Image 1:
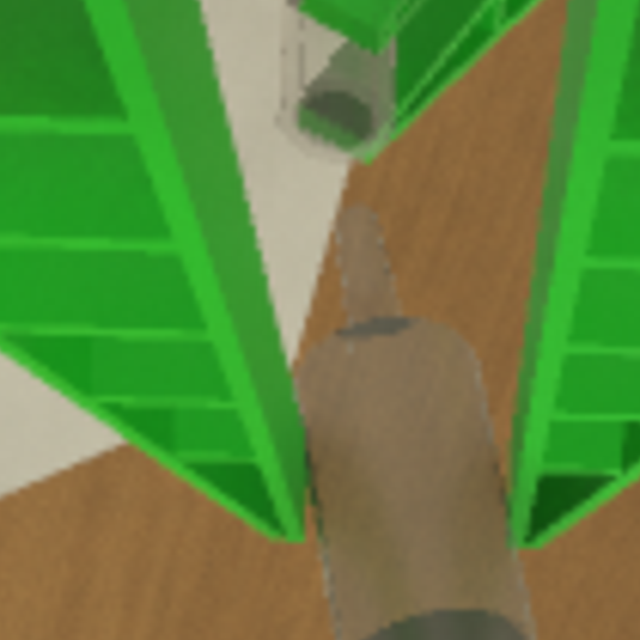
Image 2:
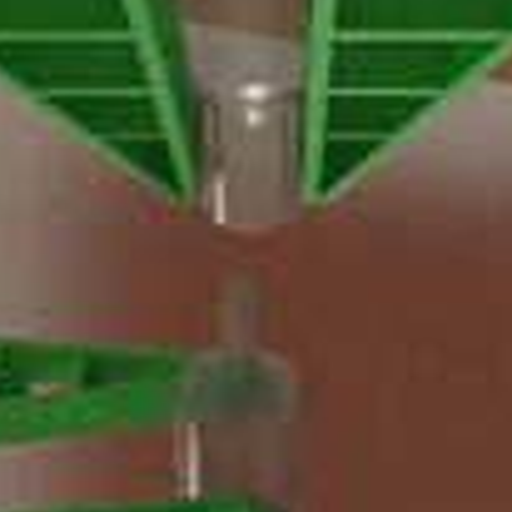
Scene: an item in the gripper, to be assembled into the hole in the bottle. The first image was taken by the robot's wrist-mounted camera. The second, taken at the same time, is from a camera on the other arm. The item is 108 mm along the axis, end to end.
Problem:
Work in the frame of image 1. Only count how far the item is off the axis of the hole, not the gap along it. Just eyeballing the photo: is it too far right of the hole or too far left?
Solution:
It's too far right.

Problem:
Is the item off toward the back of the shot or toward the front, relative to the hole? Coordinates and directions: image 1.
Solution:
Toward the front

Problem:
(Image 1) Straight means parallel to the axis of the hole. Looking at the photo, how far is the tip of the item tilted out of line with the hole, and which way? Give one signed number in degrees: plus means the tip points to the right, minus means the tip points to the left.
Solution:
-9.9°

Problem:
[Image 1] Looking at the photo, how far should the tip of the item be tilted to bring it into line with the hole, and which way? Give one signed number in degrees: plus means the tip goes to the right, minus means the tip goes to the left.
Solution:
9.9°
